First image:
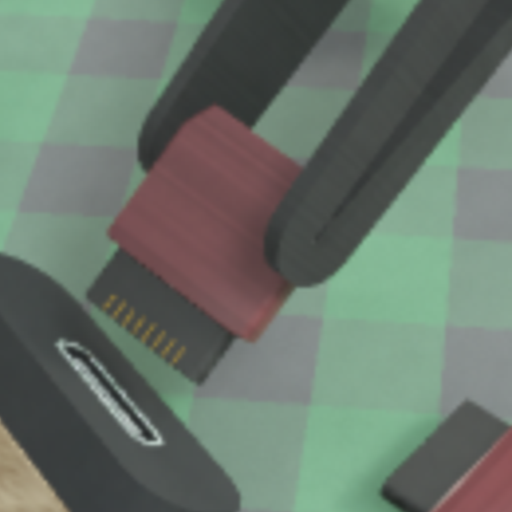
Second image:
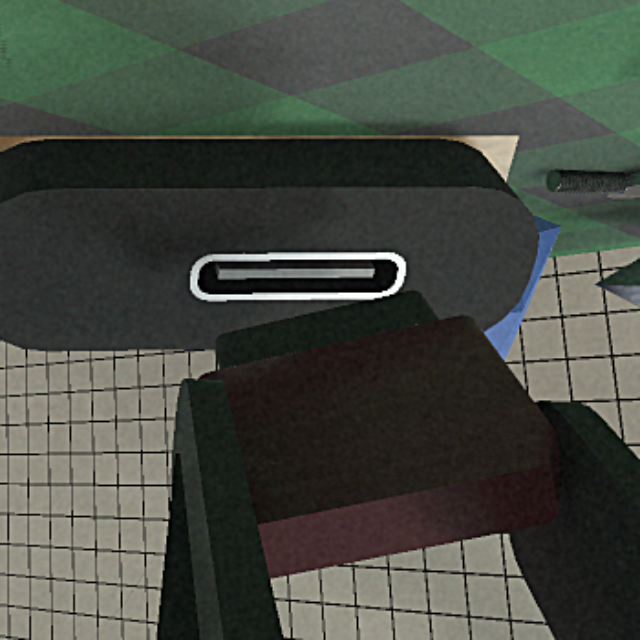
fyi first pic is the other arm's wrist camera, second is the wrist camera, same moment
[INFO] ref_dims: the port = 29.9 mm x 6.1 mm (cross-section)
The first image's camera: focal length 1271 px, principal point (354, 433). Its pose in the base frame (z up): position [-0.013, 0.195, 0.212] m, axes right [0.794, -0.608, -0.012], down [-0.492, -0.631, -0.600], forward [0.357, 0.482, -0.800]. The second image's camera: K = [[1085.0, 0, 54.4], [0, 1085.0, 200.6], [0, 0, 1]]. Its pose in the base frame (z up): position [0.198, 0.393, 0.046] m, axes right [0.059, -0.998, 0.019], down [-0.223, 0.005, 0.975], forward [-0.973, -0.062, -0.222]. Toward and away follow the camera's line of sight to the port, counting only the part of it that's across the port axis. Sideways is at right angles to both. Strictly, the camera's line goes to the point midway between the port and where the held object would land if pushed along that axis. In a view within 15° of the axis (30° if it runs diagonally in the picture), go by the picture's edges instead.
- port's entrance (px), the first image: (109, 392)
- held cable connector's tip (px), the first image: (142, 340)
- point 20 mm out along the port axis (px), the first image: (162, 309)
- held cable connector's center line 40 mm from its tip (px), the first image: (266, 168)
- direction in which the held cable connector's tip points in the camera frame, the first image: [-0.60, 0.80, 0.08]
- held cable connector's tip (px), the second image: (319, 328)
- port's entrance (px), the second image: (298, 276)
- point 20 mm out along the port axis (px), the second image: (335, 364)
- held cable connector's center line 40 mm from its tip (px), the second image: (391, 500)
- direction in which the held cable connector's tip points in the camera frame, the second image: [0.04, -0.34, 0.94]
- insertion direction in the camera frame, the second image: [-0.06, -0.52, 0.85]
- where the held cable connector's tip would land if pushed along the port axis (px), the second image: (297, 275)
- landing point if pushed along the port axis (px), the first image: (109, 391)

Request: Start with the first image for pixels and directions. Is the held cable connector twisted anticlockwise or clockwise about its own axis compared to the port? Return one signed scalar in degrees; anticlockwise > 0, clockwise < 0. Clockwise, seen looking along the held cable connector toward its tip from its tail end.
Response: 17

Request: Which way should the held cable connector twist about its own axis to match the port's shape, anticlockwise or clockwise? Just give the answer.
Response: clockwise

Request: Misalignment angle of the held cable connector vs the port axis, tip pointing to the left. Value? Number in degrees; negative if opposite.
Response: 3

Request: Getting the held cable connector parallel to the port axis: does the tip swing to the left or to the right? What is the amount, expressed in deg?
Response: right, 3 degrees

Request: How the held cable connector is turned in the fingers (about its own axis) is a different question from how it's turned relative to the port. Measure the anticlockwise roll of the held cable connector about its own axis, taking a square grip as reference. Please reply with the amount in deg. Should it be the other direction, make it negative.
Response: 18

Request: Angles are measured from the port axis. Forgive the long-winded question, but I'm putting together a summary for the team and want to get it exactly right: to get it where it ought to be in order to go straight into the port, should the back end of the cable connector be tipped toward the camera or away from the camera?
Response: Toward

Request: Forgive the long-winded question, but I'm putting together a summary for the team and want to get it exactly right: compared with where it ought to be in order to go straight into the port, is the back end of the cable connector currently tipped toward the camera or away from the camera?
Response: Away

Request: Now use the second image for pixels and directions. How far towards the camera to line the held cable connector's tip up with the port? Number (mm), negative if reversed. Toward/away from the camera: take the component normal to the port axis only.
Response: -0.2
